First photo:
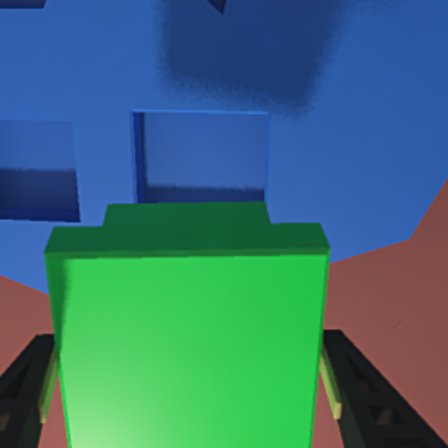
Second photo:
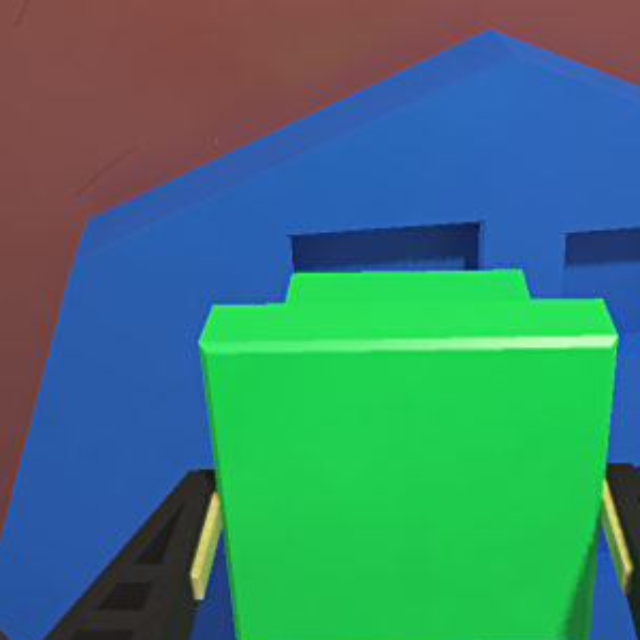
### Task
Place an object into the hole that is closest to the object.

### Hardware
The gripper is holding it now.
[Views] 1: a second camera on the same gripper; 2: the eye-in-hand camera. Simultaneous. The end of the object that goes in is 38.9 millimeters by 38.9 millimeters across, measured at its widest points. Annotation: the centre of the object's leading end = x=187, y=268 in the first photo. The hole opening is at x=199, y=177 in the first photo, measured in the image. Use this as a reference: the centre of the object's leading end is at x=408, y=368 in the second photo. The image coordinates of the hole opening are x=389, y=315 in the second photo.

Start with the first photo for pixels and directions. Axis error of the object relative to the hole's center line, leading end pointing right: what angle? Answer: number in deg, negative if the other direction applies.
-8
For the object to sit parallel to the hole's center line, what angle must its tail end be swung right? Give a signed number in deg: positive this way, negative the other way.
-8
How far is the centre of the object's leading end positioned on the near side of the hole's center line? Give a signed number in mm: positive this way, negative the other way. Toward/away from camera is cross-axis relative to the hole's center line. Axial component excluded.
-10
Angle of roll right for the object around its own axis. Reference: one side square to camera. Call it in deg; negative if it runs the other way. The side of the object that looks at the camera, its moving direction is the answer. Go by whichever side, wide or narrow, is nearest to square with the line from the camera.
0
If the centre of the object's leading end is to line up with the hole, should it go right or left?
Left
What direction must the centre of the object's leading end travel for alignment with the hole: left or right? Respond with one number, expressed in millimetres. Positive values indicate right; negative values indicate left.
-4
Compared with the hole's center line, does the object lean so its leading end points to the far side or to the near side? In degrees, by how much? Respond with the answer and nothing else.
0°
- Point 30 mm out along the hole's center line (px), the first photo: x=186, y=215
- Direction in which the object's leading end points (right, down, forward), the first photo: [0.00, -0.45, 0.89]
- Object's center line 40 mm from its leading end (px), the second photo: x=410, y=507
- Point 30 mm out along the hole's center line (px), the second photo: x=409, y=390
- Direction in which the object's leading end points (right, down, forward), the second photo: [0.00, -0.45, 0.89]
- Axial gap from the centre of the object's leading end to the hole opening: 39 mm
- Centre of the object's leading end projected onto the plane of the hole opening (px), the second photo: x=381, y=270
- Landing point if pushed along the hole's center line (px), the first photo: x=203, y=211
